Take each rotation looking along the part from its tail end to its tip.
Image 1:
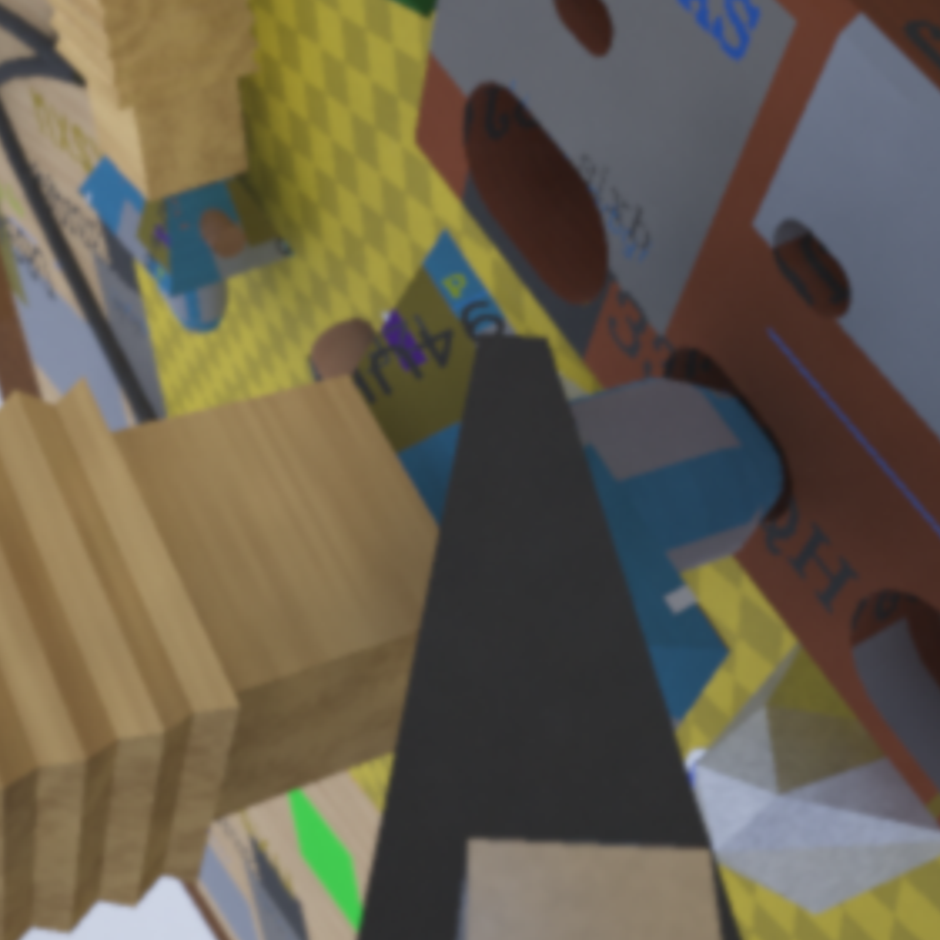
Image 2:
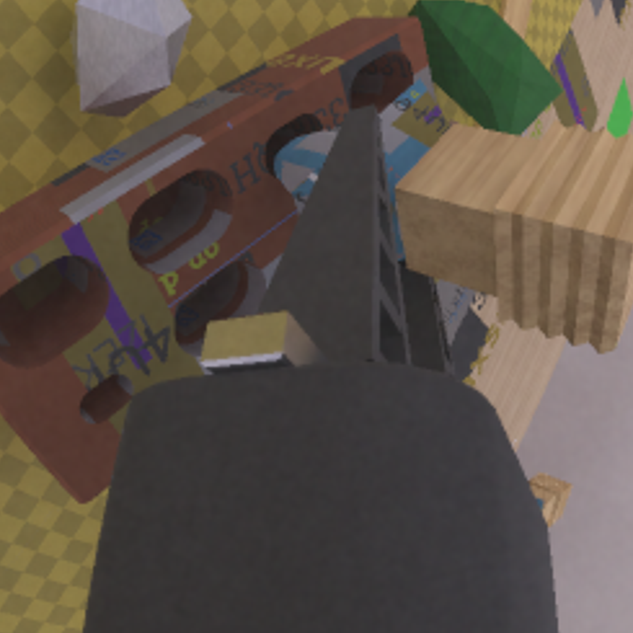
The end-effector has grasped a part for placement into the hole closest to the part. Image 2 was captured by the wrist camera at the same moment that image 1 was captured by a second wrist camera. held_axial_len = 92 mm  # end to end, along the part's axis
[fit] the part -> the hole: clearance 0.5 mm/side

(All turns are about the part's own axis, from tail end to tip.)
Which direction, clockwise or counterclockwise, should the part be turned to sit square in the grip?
Counterclockwise
